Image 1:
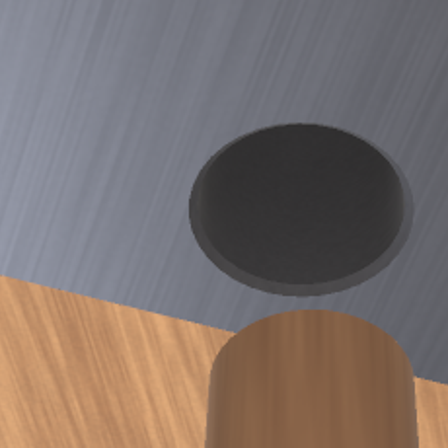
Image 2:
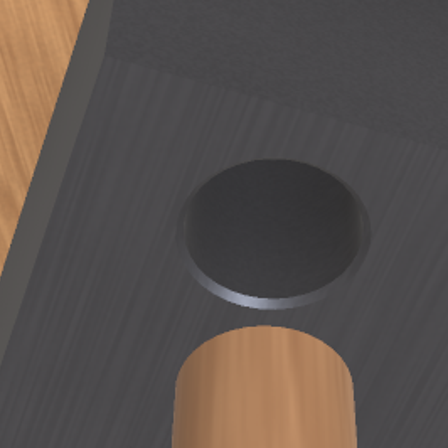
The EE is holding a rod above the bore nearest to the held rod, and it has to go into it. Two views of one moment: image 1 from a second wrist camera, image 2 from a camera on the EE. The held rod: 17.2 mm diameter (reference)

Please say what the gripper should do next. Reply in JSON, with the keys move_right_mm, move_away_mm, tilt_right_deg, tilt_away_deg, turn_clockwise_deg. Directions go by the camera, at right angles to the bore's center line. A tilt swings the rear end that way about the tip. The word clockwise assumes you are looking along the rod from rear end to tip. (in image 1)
{"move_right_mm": -1.0, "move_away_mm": 0.5, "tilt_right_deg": 0, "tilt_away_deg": 0, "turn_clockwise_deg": 0}
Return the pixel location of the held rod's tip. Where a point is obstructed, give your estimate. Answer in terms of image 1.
[311, 370]
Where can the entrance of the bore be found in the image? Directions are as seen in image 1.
[301, 212]
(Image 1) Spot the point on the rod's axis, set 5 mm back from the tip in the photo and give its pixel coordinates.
[311, 415]
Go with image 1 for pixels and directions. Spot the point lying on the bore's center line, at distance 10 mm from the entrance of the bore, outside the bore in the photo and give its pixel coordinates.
[300, 285]
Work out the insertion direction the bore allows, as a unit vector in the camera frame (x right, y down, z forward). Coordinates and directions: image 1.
[0.00, -0.51, 0.86]
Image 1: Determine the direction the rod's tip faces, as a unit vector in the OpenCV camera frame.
[0.00, -0.51, 0.86]
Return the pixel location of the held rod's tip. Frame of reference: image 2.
[264, 379]
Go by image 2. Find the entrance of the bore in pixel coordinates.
[273, 235]
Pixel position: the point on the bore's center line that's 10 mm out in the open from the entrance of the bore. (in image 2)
[273, 298]
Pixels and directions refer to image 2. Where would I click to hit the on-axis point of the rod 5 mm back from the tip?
[264, 418]
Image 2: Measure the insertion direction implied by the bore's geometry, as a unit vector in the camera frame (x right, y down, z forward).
[0.00, -0.51, 0.86]
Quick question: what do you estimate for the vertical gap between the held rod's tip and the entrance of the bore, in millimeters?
21 mm
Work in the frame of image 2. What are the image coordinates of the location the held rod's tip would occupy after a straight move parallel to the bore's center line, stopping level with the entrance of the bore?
[264, 239]
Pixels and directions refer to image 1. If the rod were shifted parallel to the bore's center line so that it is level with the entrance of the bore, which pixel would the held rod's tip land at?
[311, 208]
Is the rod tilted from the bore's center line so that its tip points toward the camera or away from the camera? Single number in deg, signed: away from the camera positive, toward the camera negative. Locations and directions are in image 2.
0
